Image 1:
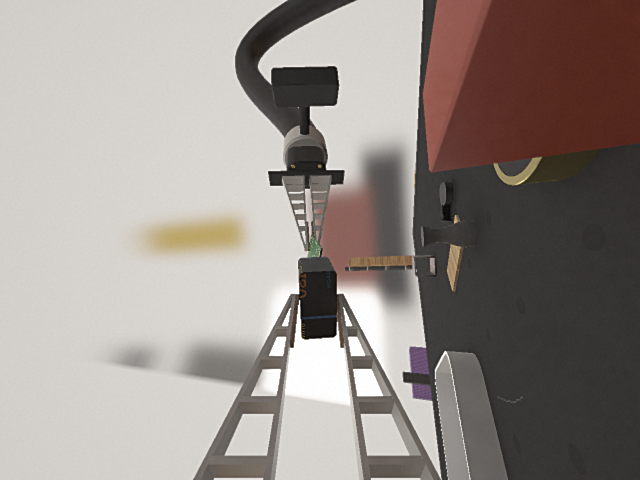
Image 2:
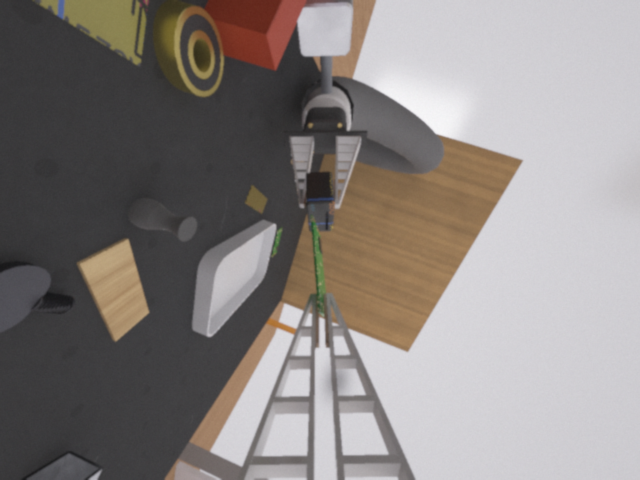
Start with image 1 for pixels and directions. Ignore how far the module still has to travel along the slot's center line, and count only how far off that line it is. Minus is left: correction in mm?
-11.7 mm
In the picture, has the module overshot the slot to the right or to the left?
It has overshot to the right.
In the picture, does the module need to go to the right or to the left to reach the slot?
It needs to go to the left.
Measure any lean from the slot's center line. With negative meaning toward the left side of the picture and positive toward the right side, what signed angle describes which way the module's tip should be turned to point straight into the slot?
-2°
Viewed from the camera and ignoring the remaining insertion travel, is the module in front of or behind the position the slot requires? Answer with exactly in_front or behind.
in_front
